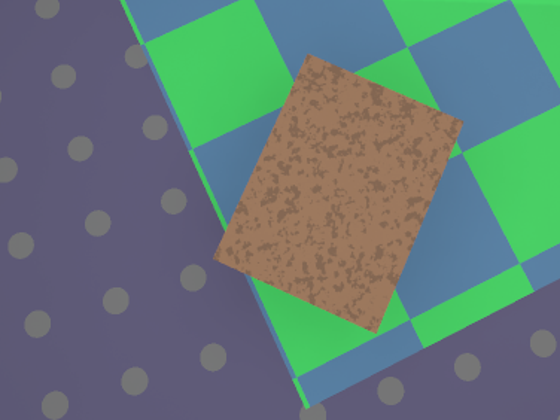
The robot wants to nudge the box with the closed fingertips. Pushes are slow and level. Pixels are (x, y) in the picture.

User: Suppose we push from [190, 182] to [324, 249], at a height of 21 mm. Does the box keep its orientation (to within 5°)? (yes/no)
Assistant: no
